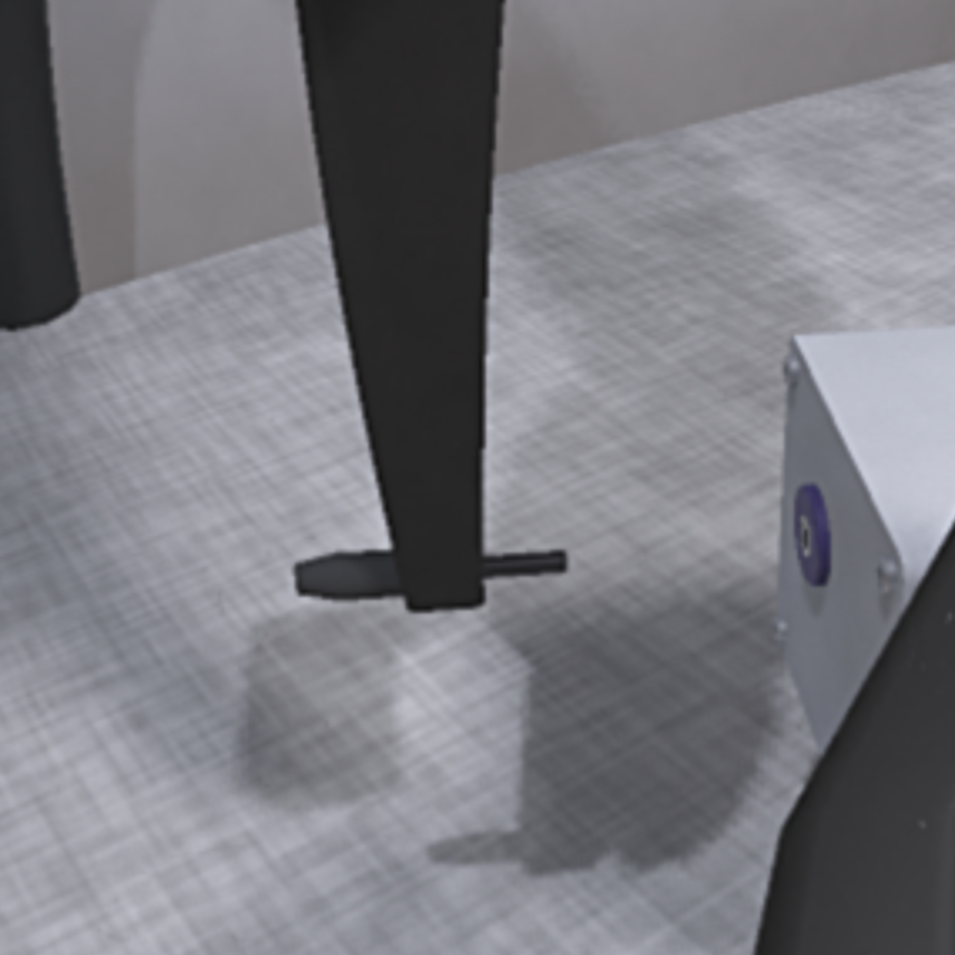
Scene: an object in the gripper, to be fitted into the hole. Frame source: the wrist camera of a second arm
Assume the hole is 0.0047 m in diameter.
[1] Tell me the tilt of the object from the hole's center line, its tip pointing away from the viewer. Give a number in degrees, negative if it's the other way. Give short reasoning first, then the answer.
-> If it were straight, the object would be seen about 87° from end-on
It's seen about 87° from end-on
Its rear end leans 87 - 87 = 0°
Final answer: 0

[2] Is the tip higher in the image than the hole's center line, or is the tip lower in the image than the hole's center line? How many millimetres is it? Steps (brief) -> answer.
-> Tip at (567,561), hole at (805,535)
Gap along the axis ≈ 39.9 mm
Pushed straight in, it lands at (802,539)
Its miss has a component of 3.4 px toward the bottom of the picture
Scale that way ≈ 5.93 px/mm
Offset = 3.4 / 5.93 = 0.6 mm
Final answer: Lower, 0.6 mm
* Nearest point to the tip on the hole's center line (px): (567,557)
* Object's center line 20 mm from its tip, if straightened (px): (447,570)
